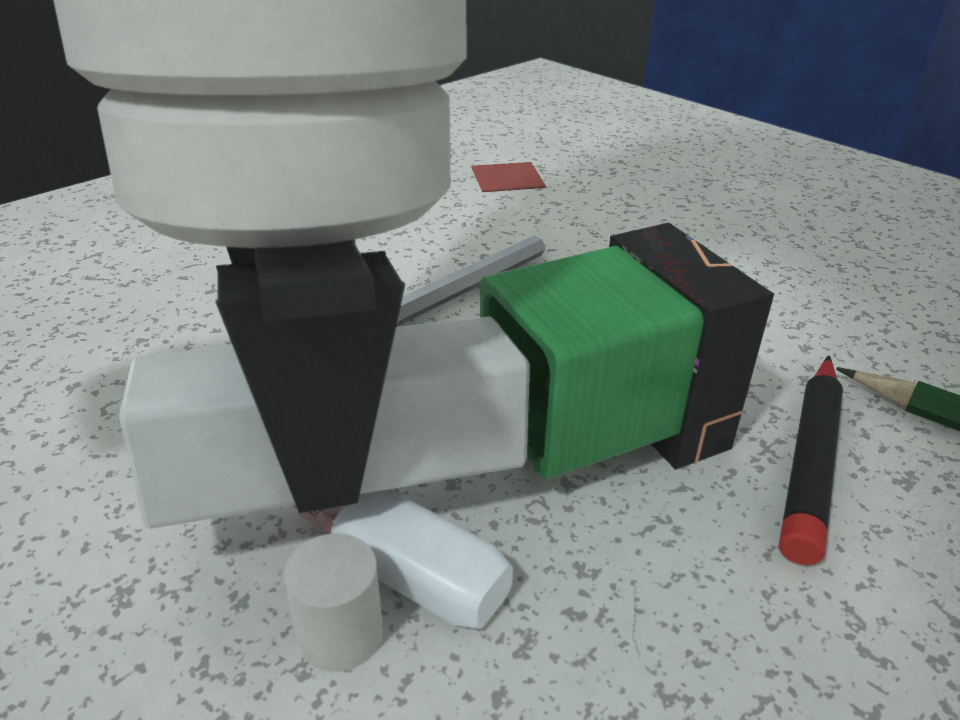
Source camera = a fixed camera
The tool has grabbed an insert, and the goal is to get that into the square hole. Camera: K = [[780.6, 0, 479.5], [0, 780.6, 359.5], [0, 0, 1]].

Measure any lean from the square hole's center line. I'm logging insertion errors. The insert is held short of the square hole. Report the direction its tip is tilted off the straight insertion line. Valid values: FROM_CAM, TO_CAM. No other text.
TO_CAM
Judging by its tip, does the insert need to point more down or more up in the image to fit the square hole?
up
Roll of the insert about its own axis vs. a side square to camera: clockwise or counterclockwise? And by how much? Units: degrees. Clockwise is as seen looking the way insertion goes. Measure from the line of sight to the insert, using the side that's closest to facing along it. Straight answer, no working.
clockwise, 29 degrees
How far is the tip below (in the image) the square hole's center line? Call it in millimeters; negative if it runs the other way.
+3
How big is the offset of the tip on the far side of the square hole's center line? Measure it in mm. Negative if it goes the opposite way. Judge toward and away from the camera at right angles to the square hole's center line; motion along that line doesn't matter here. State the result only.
-3
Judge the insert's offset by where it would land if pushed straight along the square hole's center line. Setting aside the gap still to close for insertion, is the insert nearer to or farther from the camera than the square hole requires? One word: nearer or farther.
nearer
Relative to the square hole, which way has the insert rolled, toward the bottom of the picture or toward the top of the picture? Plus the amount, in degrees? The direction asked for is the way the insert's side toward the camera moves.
up, 10 degrees
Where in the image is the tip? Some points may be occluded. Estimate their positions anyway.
[509, 388]
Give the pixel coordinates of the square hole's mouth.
[512, 377]
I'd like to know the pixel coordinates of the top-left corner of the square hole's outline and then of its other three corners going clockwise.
[485, 290], [549, 360], [541, 466], [483, 391]
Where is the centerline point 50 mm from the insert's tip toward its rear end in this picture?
[311, 416]
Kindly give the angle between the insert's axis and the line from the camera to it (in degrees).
73 degrees
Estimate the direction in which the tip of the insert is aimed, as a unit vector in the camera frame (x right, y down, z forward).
[0.96, -0.12, 0.26]
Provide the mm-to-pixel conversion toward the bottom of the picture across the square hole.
3.8
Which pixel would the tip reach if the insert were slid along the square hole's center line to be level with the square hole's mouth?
[520, 385]
